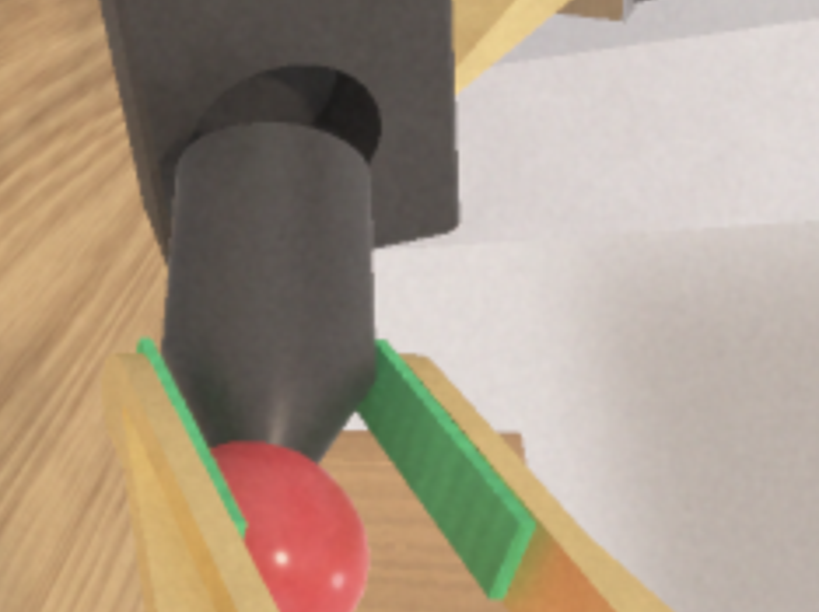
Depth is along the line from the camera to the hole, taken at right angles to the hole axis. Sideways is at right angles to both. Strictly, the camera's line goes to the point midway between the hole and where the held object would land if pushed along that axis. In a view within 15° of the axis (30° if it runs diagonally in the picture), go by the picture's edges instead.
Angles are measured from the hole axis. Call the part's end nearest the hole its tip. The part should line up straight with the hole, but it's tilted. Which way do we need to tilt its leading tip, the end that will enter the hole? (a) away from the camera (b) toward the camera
a

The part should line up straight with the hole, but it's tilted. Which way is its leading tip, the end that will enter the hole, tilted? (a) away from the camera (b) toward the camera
b

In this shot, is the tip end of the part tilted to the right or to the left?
It's tilted to the right.

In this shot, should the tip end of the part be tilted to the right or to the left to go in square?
It should be tilted to the left.

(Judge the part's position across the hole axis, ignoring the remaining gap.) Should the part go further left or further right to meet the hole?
right

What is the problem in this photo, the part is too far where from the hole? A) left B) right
A

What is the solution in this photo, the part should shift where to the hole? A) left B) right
B
